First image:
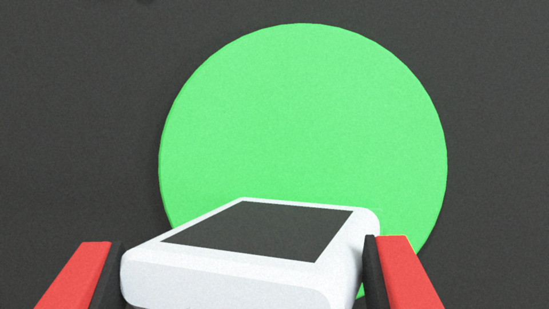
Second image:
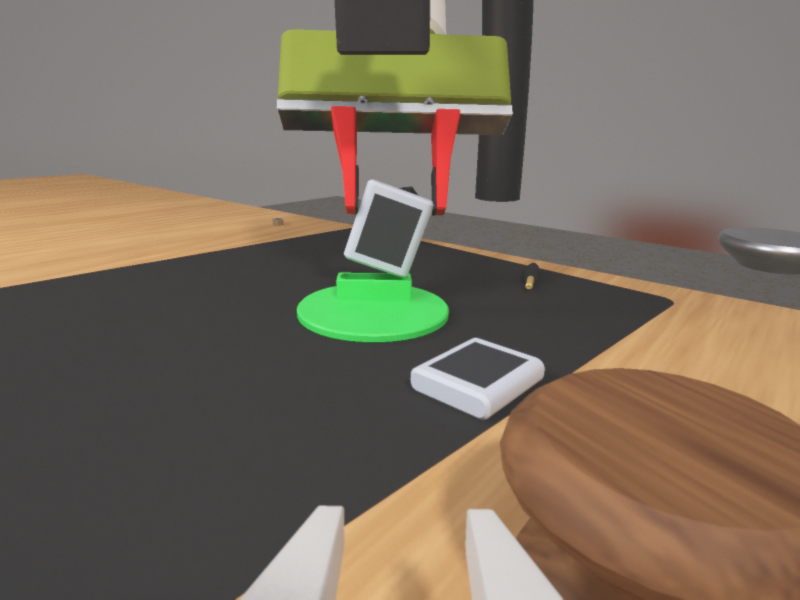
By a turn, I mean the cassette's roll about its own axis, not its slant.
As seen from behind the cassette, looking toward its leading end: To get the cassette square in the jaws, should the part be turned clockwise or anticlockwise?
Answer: anticlockwise
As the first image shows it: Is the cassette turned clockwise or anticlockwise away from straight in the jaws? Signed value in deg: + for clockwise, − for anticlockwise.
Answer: 2.5
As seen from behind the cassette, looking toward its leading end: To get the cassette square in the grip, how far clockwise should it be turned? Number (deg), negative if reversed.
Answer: -2.5
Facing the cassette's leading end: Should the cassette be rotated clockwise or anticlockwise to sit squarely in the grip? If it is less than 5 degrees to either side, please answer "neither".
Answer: neither
